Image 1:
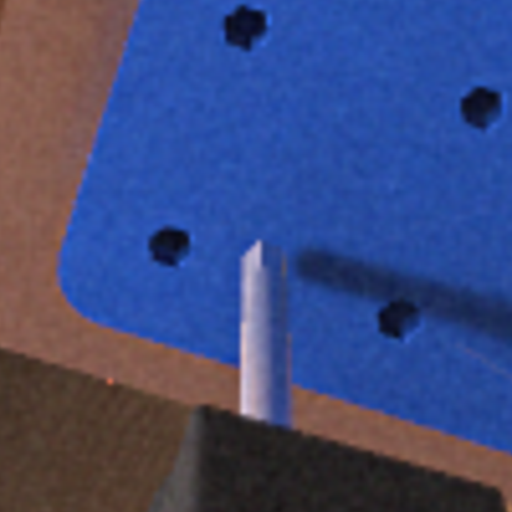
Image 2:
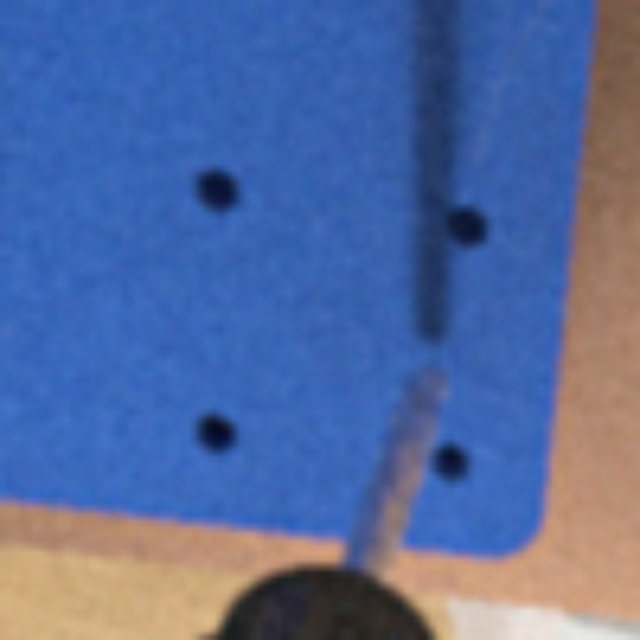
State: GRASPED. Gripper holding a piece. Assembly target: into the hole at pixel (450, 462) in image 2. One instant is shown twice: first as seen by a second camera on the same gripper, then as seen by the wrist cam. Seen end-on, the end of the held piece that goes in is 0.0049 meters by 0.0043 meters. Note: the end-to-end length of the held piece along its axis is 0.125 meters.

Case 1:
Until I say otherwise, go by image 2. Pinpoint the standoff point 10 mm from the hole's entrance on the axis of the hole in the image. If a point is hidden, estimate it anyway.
[443, 494]
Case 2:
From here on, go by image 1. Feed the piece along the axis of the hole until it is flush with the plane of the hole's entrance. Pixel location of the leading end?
[265, 251]
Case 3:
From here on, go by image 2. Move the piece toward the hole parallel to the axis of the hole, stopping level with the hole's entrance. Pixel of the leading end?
[430, 374]
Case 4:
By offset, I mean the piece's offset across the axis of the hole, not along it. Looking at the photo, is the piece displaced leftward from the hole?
Yes
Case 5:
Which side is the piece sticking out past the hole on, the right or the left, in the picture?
left
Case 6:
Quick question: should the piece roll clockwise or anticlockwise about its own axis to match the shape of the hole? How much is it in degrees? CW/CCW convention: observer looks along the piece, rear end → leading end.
Unclear from this view: somewhere between 20° clockwise and 9° anticlockwise. I'd look again from closer, or from another side.
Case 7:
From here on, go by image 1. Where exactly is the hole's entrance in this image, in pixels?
[171, 247]
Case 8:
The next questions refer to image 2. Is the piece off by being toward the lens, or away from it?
Toward the lens, 9.8 mm.
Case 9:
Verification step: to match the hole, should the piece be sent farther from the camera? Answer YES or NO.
YES
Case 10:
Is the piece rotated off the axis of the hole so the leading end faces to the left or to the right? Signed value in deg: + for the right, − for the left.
2
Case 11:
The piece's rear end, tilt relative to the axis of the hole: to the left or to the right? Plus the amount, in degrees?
Left, 2°
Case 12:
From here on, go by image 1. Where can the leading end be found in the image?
[265, 260]
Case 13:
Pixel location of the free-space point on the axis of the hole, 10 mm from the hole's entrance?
[166, 277]
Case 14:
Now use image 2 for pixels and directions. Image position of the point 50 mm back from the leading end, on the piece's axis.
[367, 561]
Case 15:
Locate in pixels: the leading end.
[428, 383]
